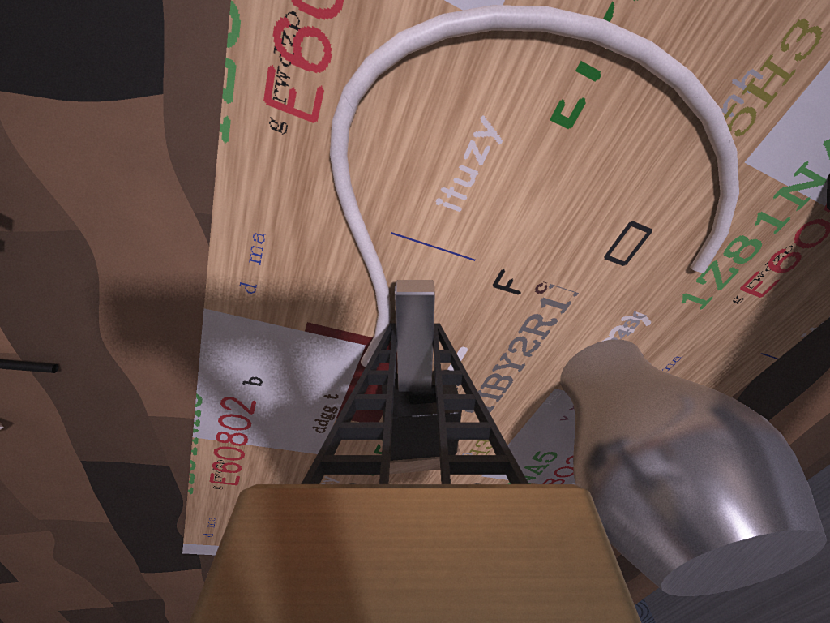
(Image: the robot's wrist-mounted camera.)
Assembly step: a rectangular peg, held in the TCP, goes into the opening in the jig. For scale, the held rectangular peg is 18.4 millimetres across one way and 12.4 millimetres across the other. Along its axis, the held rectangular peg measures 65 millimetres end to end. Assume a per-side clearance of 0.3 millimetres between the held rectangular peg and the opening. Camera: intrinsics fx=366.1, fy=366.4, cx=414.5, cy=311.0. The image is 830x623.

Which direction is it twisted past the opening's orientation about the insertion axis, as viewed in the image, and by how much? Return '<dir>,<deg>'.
clockwise,5
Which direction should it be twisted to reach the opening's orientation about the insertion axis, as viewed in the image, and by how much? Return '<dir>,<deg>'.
counterclockwise,5
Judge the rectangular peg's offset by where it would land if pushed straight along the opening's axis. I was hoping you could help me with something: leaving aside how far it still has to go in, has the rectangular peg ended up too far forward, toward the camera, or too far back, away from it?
back
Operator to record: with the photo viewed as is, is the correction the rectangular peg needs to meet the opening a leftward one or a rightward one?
Rightward
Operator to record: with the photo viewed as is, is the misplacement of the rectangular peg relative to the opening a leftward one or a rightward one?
Leftward
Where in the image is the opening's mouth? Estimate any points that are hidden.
[425, 394]
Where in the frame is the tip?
[414, 384]
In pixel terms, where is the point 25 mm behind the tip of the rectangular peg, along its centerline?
[414, 351]
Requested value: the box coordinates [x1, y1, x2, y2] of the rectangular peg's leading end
[399, 377, 430, 391]
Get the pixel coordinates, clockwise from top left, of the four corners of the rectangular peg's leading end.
[400, 377], [429, 377], [430, 391], [399, 391]
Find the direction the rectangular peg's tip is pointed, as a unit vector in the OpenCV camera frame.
[0.00, 0.81, 0.58]
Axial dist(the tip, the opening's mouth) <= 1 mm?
No
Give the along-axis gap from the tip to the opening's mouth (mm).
5.1
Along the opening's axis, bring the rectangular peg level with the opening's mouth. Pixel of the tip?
[414, 390]
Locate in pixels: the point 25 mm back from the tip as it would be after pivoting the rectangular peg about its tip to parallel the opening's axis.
[414, 351]
